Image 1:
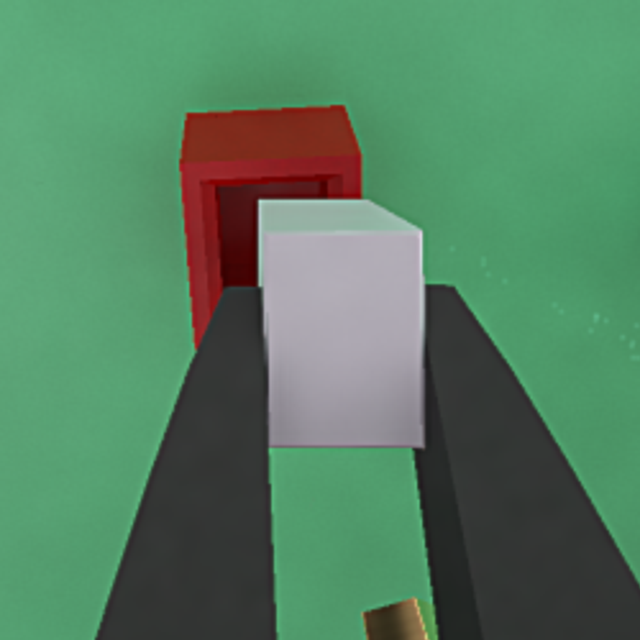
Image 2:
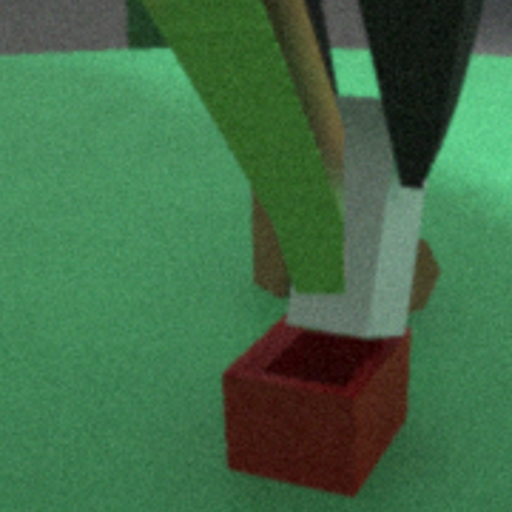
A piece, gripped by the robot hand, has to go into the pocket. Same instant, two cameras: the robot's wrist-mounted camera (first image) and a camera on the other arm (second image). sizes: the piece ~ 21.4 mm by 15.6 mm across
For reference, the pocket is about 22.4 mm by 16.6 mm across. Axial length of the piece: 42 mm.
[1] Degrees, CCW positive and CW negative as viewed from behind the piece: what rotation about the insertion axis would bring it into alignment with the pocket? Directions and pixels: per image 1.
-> 2.2°
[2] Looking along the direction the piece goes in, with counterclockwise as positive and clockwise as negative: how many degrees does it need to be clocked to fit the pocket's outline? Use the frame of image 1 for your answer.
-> 2.2°
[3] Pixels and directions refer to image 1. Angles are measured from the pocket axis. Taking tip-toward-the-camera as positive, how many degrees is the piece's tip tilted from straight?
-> -21.5 degrees
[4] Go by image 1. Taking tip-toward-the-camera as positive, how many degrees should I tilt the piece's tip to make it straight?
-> 21.5 degrees
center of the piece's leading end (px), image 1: (312,273)
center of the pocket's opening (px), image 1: (274,256)
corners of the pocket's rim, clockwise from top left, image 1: (214,192), (328,186), (330,318), (223,322)
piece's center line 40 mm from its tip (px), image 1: (341,335)
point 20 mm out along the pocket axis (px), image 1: (281,333)
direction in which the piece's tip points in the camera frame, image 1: [0.05, 0.00, 1.00]
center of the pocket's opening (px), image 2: (320,349)
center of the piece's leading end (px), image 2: (347,330)
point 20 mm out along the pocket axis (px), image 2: (320,250)
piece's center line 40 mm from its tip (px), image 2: (377,119)
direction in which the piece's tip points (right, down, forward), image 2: [-0.14, 0.97, 0.17]
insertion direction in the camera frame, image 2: [-0.01, 0.86, 0.51]
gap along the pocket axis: 5.0 mm
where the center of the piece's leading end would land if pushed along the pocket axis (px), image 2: (346,354)
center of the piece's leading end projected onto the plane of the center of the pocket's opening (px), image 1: (310,256)
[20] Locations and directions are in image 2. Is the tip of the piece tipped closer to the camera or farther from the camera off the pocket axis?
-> closer
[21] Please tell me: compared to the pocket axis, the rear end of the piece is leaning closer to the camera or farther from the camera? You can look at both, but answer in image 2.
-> farther
